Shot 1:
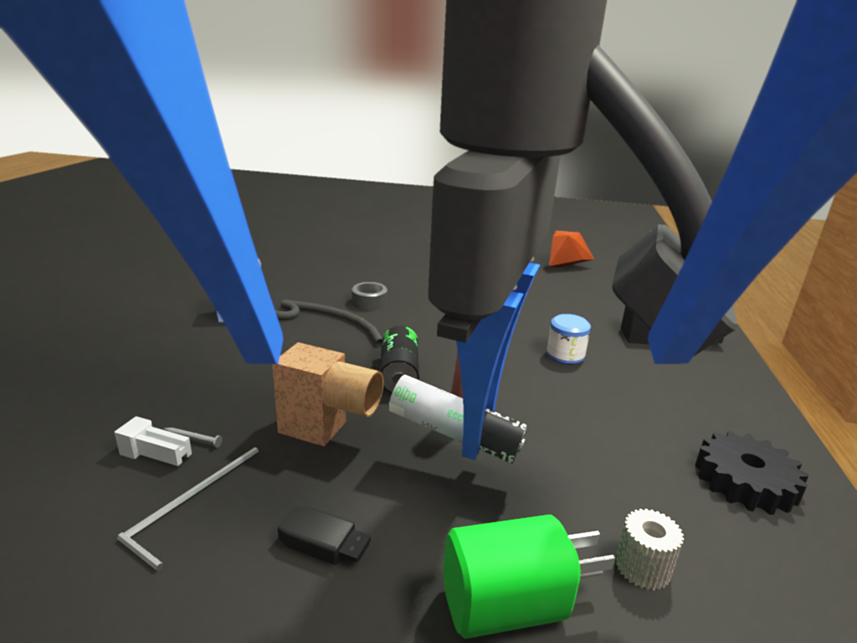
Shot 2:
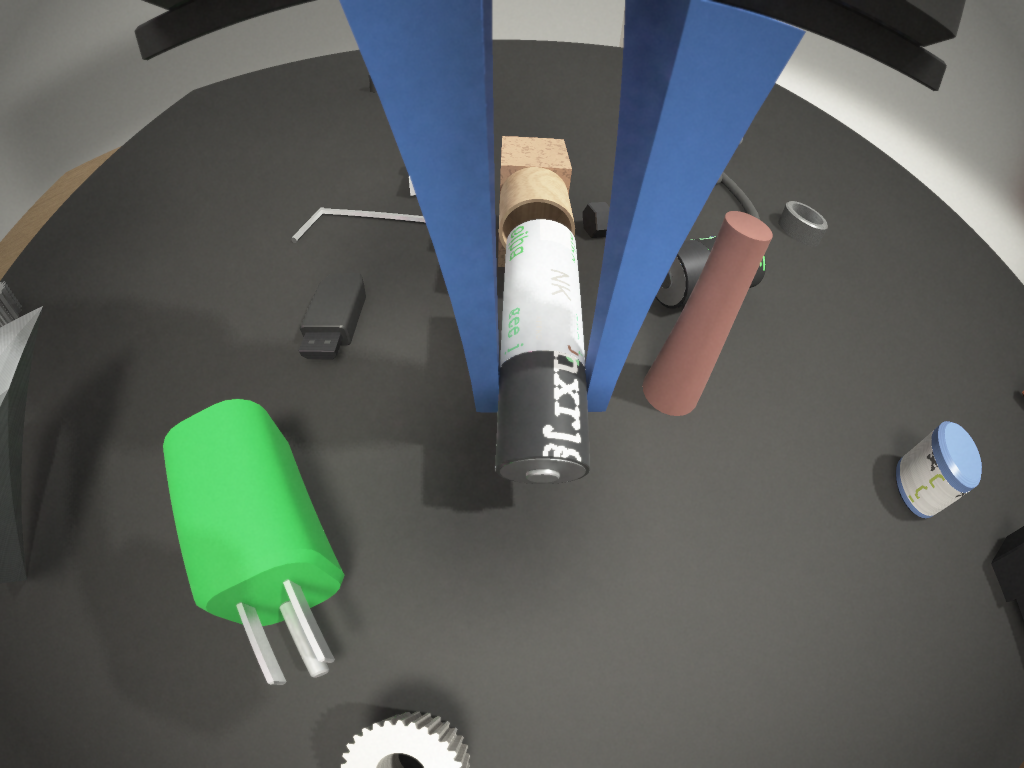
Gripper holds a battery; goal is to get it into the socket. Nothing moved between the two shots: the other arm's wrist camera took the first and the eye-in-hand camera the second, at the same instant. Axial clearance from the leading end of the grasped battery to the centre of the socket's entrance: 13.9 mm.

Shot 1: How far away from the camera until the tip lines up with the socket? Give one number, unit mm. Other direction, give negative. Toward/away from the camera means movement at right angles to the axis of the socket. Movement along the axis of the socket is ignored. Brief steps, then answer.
Shot 1: tip at (397, 393), socket at (373, 394)
Shot 2: tip at (541, 244), socket at (537, 231)
Let g be the gap along the axis, d the offset away from shot 1's camera, and s the offset downward in shot 1
s ≈ -3.7 mm
In shot 1 it looks 12.1 mm out along the axis: 0.93 g + 0.36 d = 12.1
In shot 2 it looks 0.9 mm across the axis (right is positive): 0.72 d - 0.7 s = 0.9
Solving: g = 13.9 mm, d = -2.3 mm
So: 2.3

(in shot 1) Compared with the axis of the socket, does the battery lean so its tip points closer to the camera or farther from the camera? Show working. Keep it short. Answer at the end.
If it were straight, the battery would be seen about 71° from end-on
It's seen about 75° from end-on
Its tail end leans 75 - 71 = 4° farther from the camera, so its tip points closer to the camera
So: closer

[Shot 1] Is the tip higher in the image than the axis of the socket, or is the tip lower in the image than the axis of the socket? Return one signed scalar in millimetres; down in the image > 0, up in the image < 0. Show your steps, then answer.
Tip at (397, 393), socket at (373, 394)
Gap along the axis ≈ 13.9 mm
Pushed straight in, it lands at (373, 387)
Its miss has a component of 6.9 px up in the image
Scale that way ≈ 1.85 px/mm
Offset = 6.9 / 1.85 = 3.7 mm
So: -3.7

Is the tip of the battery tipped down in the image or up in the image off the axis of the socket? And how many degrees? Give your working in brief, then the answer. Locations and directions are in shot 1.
Tip at (397, 393)
50 mm back along its center line: (483, 429)
If it were straight, that would be at (486, 415)
The difference has a component of 14.0 px down in the image
At about 1.97 px/mm, that's 14.0 / 1.97 = 7.1 mm
Its tail end leans asin(7.1 / 50) = 8° that way, so its tip points up in the image
So: up, 8°
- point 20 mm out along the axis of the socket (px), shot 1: (407, 402)
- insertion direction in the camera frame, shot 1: [-0.93, -0.20, 0.30]
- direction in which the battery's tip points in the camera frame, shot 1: [-0.91, -0.34, 0.25]
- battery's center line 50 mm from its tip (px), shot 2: (542, 392)
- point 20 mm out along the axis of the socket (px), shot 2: (539, 268)
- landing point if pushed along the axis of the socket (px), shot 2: (538, 220)
